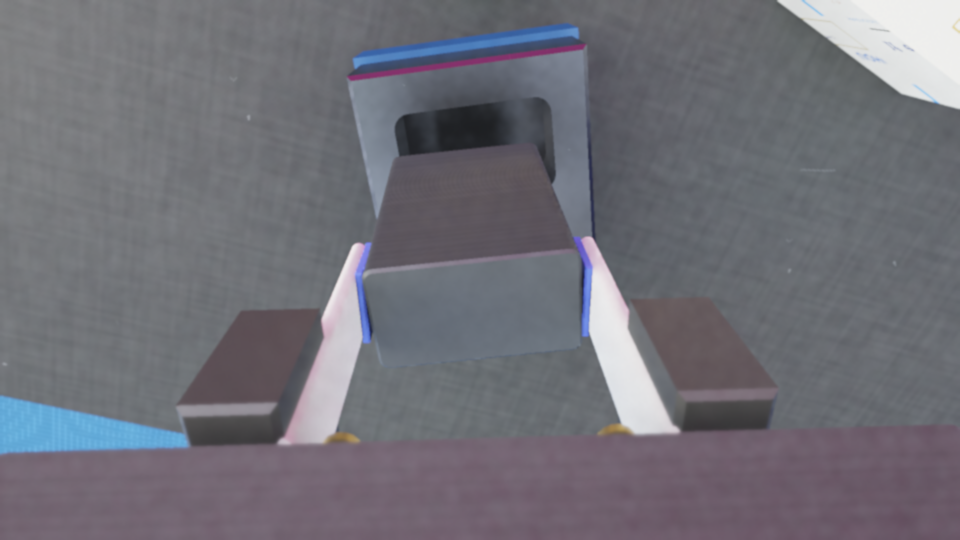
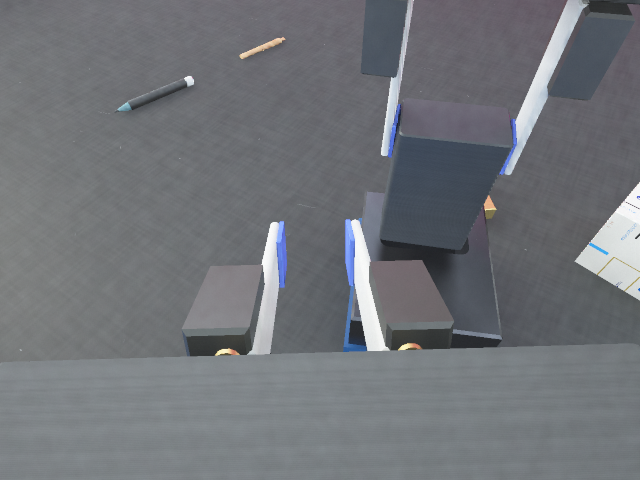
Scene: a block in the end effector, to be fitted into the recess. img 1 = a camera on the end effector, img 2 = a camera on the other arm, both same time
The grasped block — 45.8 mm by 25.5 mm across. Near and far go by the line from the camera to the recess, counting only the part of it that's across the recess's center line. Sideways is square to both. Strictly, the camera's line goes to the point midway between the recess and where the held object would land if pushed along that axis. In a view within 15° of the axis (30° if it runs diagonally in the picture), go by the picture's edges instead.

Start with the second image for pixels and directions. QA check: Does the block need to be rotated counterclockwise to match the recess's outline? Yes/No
Yes

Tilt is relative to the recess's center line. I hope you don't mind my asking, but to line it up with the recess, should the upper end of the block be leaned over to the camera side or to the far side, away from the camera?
Far side

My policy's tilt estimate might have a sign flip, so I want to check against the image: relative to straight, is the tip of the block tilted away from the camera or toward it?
The tip is tilted away from the camera.

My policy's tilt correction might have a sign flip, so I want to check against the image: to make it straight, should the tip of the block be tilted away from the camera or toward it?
The tip should be tilted toward the camera.

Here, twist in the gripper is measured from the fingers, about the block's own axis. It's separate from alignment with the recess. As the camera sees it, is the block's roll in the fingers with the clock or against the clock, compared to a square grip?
against the clock

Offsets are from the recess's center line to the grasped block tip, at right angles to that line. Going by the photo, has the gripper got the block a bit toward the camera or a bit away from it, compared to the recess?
A bit toward the camera, 9 mm.

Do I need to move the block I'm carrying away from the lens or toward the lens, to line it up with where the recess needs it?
I need to move it away from the lens.

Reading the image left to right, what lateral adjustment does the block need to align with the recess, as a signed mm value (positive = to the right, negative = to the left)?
+2 mm
